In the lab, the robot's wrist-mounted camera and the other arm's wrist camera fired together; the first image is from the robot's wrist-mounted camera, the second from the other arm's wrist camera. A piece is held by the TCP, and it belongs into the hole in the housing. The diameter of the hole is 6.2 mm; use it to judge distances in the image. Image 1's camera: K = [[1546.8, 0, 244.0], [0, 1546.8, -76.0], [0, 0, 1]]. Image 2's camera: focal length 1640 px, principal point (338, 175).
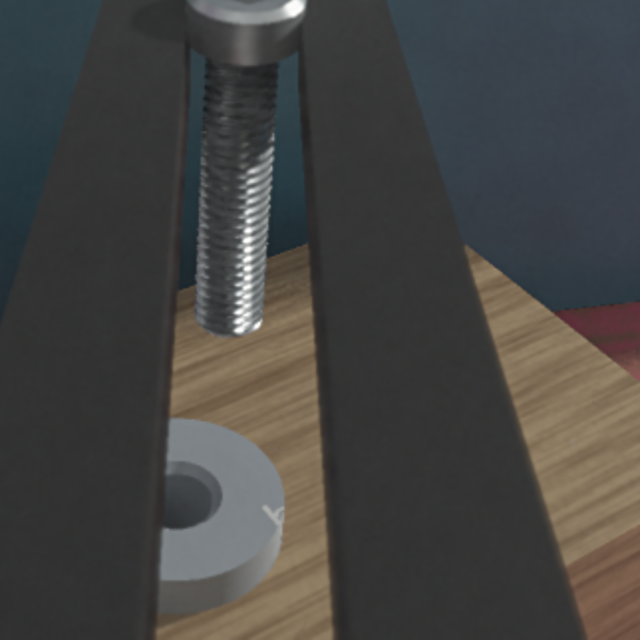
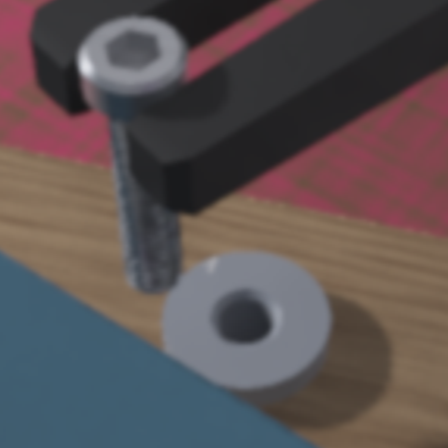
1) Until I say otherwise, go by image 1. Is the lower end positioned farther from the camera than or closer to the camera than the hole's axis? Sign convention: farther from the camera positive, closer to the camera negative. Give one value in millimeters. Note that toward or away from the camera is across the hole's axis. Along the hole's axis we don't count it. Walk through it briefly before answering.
Image 1: lower end at (228, 317), hole at (176, 494)
Image 2: lower end at (154, 273), hole at (246, 317)
Let g be the gap along the axis, d the offset away from image 1's camera, and s the offset to the right in image 1
s ≈ 3.7 mm
In image 1 it looks 14.3 mm out along the axis: 0.71 g + 0.7 d - 0.01 s = 14.3
In image 2 it looks 4.8 mm out along the axis: 0.59 g - 0.5 d + 0.63 s = 4.8
Solving: g = 11.6 mm, d = 8.7 mm
Final answer: 8.7
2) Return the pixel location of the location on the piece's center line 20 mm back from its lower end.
(239, 117)
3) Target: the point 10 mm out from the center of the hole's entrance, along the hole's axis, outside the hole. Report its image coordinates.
(179, 400)
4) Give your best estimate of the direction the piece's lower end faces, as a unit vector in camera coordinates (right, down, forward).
[-0.05, 0.91, 0.41]
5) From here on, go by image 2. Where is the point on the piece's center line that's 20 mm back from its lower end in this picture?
(141, 139)
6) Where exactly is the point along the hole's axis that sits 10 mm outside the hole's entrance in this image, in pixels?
(244, 260)
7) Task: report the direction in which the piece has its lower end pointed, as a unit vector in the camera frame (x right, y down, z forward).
[-0.03, 0.66, 0.75]
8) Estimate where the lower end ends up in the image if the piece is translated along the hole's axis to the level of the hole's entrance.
(160, 339)
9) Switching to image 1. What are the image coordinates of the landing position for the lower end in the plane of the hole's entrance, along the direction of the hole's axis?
(222, 422)
